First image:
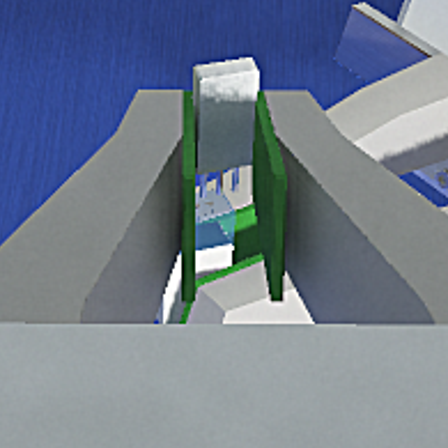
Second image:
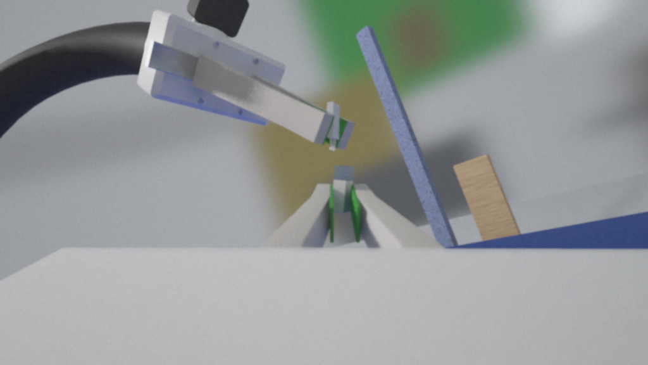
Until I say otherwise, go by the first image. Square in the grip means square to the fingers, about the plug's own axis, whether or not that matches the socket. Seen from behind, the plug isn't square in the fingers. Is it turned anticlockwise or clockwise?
anticlockwise
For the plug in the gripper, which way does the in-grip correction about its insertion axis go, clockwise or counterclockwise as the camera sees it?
clockwise
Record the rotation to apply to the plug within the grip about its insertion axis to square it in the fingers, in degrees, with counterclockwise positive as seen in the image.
-16°
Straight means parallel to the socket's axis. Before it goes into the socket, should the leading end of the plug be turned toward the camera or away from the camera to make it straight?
toward
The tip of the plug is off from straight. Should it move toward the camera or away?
toward
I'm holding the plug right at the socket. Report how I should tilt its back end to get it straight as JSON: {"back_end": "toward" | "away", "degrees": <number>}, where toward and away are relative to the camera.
{"back_end": "away", "degrees": 5}
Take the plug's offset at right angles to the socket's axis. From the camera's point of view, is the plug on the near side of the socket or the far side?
The near side.
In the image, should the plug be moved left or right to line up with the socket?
Left
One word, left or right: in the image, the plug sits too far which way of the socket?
right
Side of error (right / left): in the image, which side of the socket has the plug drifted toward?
Right
